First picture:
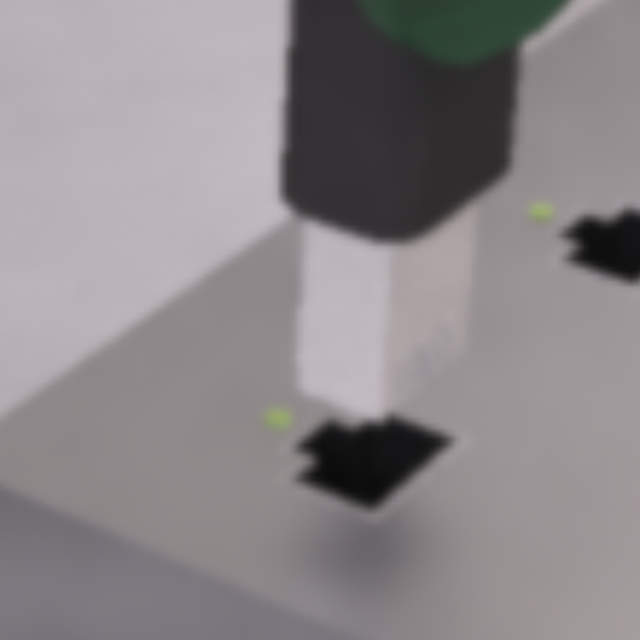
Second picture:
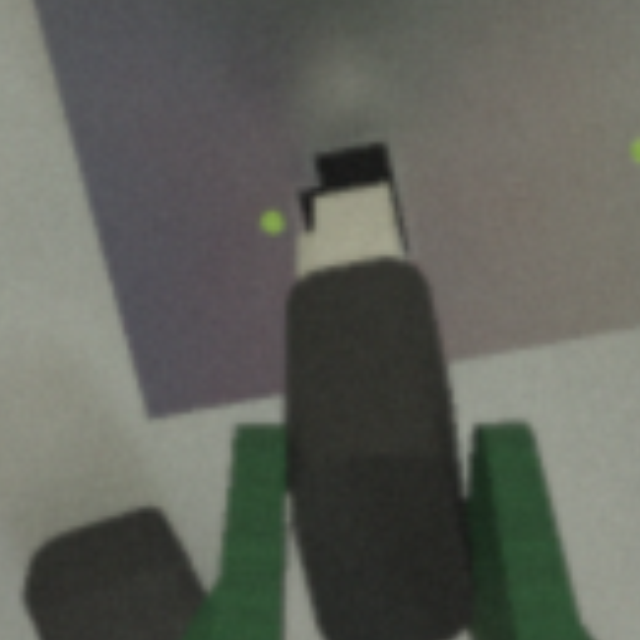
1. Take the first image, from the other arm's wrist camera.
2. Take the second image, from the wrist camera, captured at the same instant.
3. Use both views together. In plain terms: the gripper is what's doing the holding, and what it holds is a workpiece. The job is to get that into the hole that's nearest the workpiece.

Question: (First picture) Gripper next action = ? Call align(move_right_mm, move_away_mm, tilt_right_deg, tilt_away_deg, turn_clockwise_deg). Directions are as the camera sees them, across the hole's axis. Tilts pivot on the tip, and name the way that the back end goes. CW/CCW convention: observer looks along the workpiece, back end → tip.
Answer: align(0.0, 0.0, 0, 0, 0)
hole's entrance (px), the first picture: (375,459)
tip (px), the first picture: (382,372)
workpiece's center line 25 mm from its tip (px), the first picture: (406,54)
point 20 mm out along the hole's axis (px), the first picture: (394,214)
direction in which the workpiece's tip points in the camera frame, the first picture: [-0.08, 0.90, 0.42]
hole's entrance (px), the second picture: (361,203)
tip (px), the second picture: (364,246)
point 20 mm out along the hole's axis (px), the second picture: (369,332)
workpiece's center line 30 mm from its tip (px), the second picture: (377,476)
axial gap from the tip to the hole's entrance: 7.3 mm
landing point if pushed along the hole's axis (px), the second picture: (361,204)
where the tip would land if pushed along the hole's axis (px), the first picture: (375,459)
